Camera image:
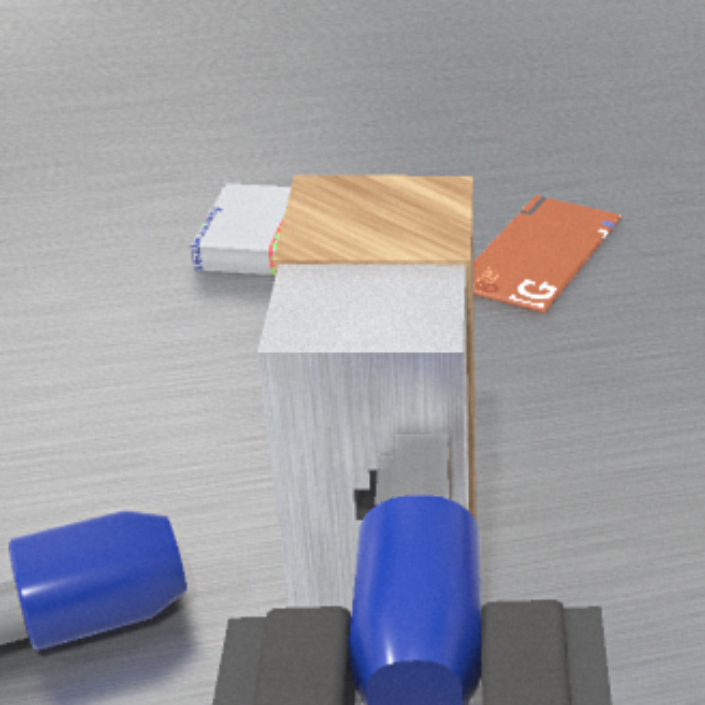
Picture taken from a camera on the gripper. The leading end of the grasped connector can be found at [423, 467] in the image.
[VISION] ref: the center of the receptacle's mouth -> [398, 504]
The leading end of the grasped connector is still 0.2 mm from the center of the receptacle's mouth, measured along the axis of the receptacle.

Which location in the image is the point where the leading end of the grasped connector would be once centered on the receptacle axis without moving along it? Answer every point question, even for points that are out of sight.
[397, 505]
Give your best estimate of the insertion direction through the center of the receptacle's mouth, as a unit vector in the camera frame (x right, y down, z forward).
[-0.04, -0.59, 0.81]
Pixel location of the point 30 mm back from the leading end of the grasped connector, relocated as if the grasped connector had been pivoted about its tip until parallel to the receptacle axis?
[412, 642]
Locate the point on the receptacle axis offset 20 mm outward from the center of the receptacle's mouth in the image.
[388, 616]
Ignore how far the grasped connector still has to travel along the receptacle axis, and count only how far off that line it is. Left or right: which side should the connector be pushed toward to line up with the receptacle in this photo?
left
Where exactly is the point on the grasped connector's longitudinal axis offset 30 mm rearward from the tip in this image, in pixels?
[417, 642]
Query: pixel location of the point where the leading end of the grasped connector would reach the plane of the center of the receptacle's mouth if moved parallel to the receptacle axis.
[423, 466]
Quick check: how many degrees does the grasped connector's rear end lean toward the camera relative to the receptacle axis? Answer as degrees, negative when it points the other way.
0
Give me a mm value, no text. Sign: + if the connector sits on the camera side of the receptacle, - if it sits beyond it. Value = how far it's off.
6.7
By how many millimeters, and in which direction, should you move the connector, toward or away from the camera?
6.7 mm away from the camera
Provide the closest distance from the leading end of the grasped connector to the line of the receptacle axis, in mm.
7.3 mm
